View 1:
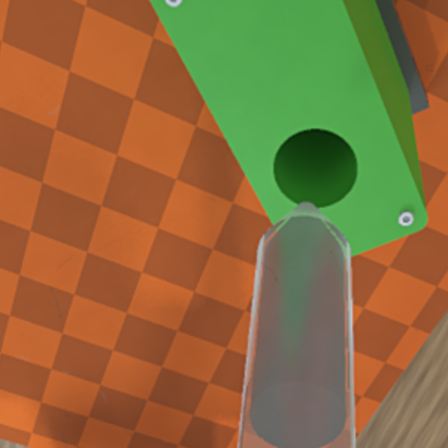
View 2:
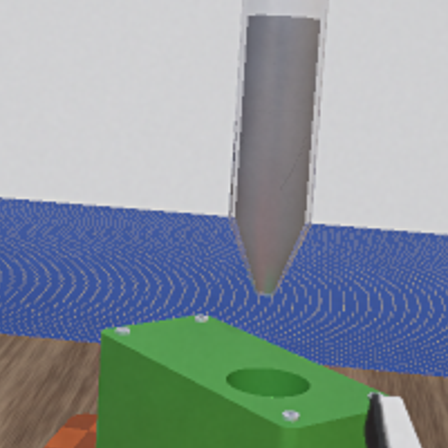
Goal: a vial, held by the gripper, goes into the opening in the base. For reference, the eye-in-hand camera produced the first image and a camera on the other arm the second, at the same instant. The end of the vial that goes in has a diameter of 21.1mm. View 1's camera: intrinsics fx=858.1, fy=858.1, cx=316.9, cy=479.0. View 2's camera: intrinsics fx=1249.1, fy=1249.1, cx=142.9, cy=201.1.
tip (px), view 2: [264, 293]
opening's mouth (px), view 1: [315, 169]
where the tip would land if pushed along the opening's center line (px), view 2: [258, 379]
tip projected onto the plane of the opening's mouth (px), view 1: [307, 163]
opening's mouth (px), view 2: [267, 382]
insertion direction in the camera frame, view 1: [0.00, -0.74, 0.67]

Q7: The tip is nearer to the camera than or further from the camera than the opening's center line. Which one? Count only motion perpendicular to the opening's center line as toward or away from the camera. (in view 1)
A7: nearer

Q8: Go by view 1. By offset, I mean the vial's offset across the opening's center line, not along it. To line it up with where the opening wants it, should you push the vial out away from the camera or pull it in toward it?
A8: Push out
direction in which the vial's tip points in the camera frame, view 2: [-0.05, 0.98, 0.21]
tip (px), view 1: [306, 212]
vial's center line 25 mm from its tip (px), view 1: [303, 273]
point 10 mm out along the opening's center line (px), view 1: [315, 189]

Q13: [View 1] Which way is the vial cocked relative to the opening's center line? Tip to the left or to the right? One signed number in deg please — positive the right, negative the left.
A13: 0

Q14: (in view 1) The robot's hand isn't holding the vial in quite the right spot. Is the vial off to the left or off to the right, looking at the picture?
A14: It's off to the left.
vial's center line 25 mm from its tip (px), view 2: [271, 199]

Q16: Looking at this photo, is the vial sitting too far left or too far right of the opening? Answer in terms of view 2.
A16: It's sitting too far left.

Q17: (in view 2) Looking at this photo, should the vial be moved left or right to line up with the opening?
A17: It should be moved right.
